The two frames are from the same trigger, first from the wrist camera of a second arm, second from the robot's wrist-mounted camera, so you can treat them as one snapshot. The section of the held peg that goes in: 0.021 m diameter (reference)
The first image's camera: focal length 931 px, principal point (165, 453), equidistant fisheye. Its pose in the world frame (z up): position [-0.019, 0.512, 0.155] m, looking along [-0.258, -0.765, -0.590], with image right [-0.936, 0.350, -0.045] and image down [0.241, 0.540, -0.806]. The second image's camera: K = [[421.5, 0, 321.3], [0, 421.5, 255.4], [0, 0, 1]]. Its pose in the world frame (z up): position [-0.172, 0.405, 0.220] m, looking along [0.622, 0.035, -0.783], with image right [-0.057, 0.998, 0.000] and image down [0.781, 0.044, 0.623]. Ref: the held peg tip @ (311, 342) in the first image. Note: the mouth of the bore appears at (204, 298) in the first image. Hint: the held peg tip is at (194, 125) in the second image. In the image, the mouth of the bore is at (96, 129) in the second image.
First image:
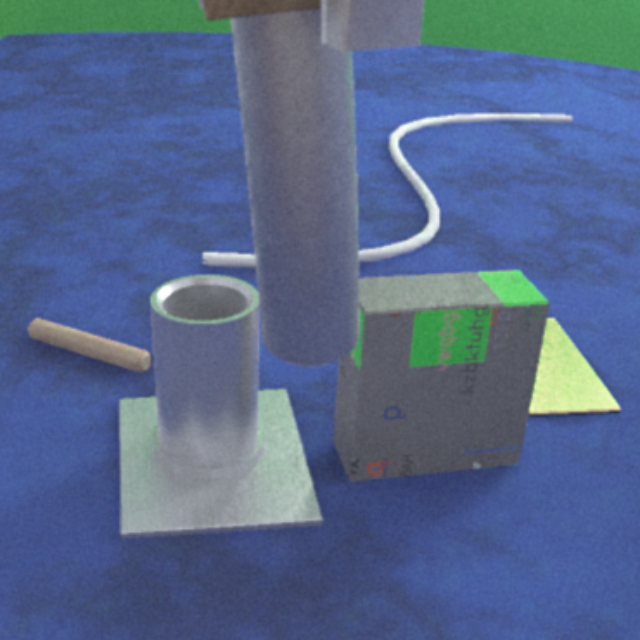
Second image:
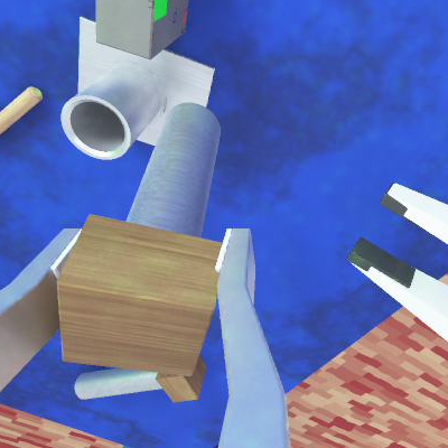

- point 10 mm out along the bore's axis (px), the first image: (203, 262)
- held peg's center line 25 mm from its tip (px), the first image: (306, 242)
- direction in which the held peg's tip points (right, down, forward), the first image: [0.13, 0.73, 0.67]
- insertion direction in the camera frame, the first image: [0.04, 0.81, 0.59]
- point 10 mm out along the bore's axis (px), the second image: (85, 138)
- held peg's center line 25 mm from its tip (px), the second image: (184, 160)
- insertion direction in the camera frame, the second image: [0.00, -0.62, 0.78]
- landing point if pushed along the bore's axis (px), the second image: (198, 118)
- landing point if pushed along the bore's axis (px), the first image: (309, 372)
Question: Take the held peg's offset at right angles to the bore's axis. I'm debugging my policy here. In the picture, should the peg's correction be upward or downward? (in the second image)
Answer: Downward
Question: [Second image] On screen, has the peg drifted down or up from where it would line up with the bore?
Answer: Up
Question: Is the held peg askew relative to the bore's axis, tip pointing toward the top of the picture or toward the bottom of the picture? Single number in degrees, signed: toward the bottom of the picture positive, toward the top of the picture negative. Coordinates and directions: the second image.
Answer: -7
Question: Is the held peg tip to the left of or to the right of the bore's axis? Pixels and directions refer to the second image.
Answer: right
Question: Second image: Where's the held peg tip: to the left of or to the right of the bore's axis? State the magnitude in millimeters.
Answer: 43.7 mm right
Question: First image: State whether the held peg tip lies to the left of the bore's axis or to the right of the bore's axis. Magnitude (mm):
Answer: 24.9 mm right
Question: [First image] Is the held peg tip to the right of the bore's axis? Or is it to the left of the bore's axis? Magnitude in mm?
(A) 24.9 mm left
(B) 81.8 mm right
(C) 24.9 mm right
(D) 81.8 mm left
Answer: C
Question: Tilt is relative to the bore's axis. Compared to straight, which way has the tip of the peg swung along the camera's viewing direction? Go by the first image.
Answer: Away from the camera
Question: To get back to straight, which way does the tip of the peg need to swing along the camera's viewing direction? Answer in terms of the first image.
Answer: Toward the camera
